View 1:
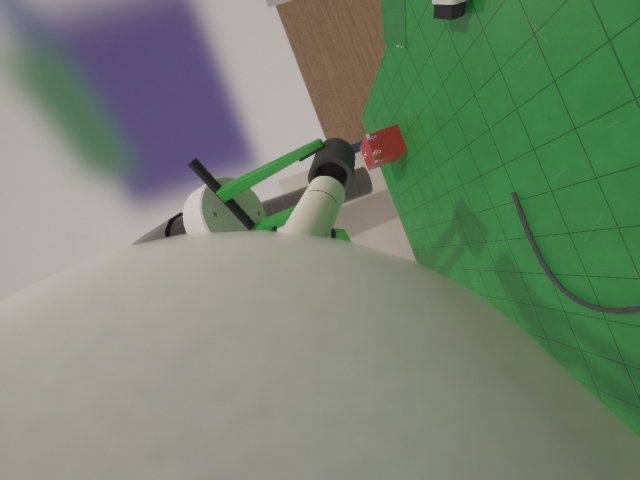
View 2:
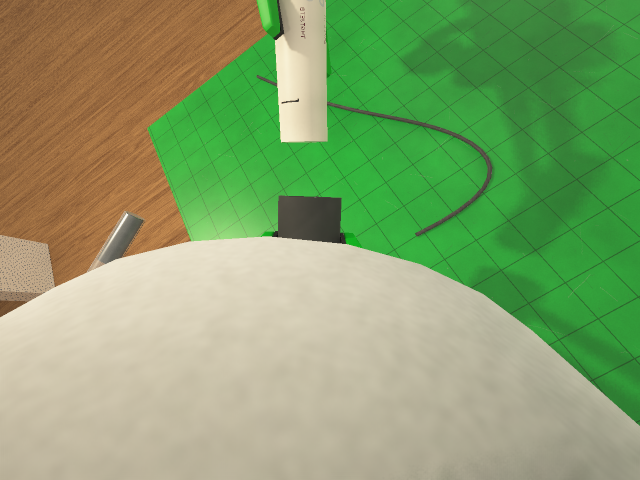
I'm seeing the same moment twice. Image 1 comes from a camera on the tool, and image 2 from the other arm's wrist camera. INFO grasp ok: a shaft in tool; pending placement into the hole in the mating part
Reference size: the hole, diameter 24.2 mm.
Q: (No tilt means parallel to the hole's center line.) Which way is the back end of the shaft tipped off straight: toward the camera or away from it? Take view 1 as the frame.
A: The back end is tipped away from the camera.
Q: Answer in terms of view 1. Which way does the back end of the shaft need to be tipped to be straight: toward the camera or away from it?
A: The back end needs to be tipped toward the camera.
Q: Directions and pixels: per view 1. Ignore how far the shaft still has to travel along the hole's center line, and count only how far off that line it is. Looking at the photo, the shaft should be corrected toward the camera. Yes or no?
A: No
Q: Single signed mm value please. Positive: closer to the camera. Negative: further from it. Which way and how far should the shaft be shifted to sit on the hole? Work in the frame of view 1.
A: -4.6
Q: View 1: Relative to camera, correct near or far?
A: Far
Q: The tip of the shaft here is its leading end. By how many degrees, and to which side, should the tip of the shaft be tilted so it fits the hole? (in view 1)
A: 8° to the left
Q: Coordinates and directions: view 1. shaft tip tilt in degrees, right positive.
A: 8
